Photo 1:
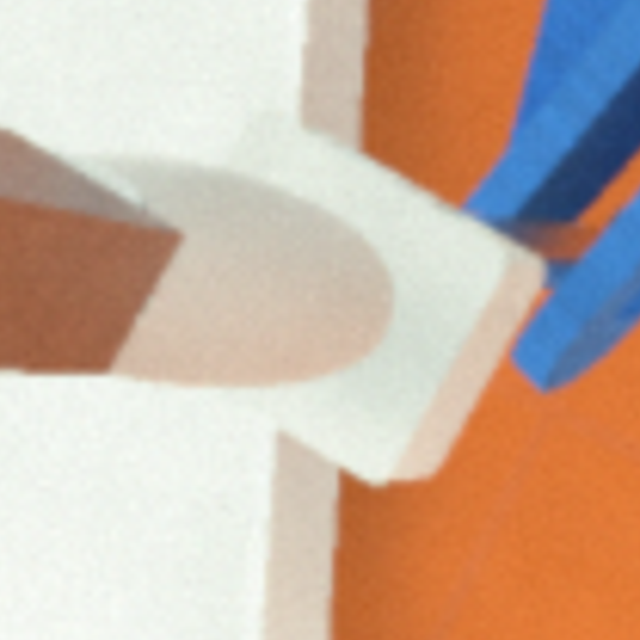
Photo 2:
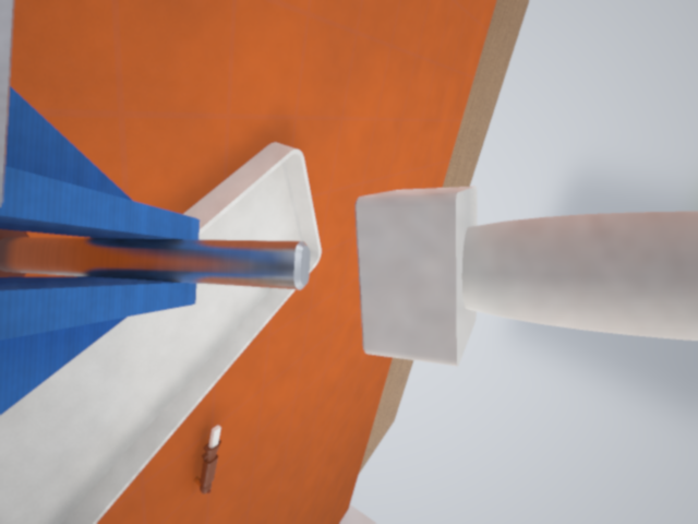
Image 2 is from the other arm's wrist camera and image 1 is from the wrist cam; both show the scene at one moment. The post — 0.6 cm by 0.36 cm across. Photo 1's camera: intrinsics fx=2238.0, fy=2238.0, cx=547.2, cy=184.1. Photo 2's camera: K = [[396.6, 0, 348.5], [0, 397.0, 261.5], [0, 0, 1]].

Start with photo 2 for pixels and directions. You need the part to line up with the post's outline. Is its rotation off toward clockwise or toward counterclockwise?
It's off toward counterclockwise.
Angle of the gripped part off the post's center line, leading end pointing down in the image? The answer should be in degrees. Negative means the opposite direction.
0
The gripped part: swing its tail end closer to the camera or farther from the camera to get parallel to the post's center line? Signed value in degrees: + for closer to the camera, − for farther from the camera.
-4
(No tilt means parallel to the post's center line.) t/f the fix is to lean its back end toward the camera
false
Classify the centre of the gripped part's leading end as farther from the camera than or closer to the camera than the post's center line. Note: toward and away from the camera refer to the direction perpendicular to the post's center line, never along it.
Farther
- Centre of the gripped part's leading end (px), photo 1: [371, 302]
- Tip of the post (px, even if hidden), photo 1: [453, 251]
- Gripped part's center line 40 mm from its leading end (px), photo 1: [107, 260]
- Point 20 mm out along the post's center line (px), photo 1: [344, 247]
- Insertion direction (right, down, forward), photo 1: [0.27, 0.04, 0.96]
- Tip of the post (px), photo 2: [305, 265]
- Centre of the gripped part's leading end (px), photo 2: [382, 264]
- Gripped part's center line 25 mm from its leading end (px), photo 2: [620, 273]
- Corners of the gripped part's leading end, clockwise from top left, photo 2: [352, 197], [398, 189], [402, 312], [362, 356]
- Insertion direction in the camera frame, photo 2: [-0.94, -0.03, 0.35]
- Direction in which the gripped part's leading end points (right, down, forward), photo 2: [-0.91, -0.03, 0.42]
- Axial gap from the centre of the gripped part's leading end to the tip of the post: 8.6 mm
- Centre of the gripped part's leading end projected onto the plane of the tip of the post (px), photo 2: [319, 262]
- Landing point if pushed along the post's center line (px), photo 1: [416, 301]
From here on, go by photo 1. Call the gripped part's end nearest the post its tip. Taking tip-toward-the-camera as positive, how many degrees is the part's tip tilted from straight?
-3 degrees
